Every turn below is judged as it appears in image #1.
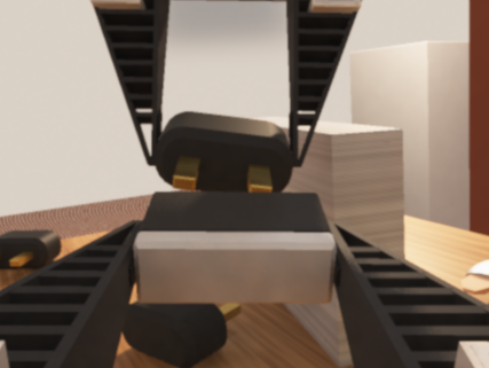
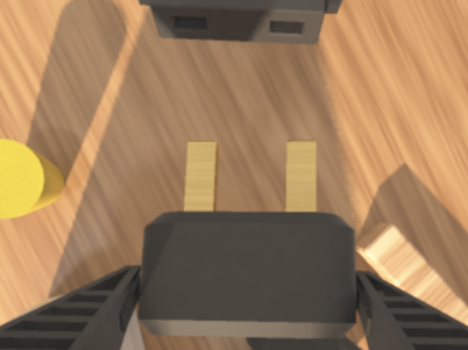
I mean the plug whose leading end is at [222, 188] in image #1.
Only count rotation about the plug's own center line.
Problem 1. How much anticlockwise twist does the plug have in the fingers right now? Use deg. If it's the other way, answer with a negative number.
-6.6
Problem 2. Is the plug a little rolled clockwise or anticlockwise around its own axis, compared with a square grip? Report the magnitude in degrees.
6.6° clockwise
